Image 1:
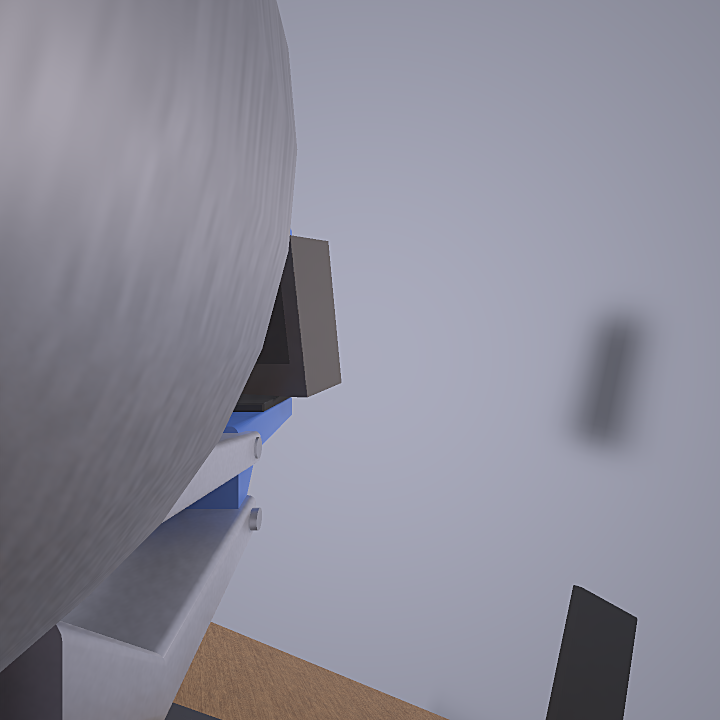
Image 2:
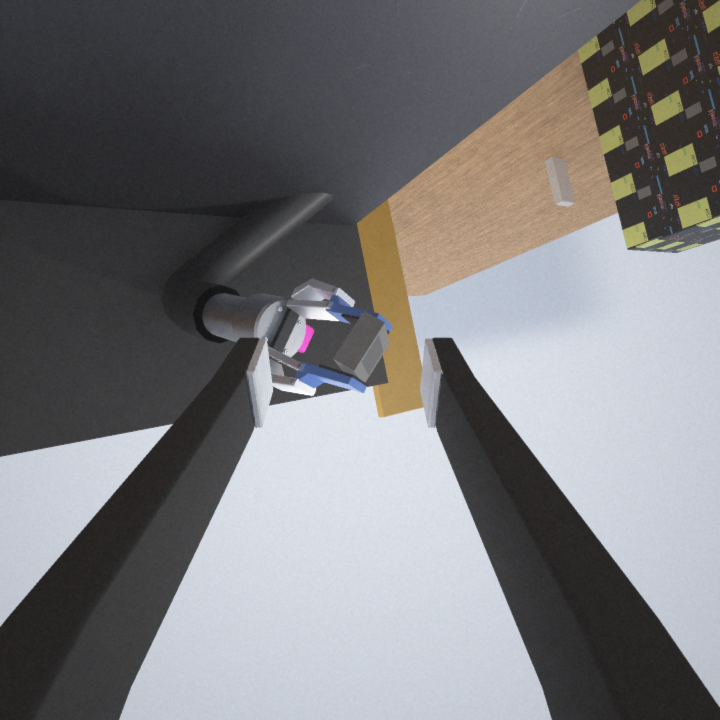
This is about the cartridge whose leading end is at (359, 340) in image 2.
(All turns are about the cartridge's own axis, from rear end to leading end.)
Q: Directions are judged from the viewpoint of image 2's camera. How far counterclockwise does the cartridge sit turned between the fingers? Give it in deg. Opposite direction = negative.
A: -9
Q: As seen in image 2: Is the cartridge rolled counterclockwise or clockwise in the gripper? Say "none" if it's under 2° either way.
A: clockwise
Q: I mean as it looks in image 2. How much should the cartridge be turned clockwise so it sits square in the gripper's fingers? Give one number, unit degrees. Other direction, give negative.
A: -9
